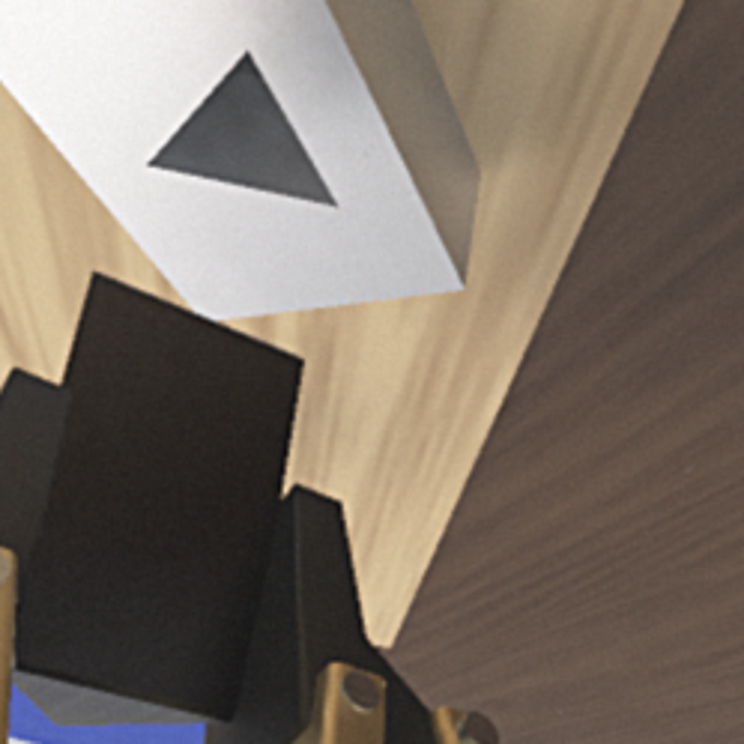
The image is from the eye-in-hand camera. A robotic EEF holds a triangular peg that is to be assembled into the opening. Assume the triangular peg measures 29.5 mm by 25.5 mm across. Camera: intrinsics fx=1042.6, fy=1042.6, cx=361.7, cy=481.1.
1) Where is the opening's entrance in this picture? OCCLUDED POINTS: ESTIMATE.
(244, 145)
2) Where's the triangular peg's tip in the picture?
(179, 340)
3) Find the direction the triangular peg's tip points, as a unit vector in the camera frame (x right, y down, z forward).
[0.11, -0.89, 0.44]
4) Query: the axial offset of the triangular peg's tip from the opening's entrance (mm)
32.7 mm
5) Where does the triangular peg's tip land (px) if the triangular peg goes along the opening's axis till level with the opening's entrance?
(232, 160)
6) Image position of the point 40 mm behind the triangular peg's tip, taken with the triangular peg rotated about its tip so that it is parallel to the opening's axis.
(97, 622)
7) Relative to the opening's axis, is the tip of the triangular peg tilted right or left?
left
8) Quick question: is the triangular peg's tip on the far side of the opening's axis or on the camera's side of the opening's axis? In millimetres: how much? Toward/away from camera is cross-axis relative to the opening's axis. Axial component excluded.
far side, 3.7 mm
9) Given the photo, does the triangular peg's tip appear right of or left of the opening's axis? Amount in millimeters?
left, 1.0 mm
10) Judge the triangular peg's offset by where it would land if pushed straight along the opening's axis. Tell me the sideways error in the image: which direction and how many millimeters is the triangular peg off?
Left, 1.0 mm
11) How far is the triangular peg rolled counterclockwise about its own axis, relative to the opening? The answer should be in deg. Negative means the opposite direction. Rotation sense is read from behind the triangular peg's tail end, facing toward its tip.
36
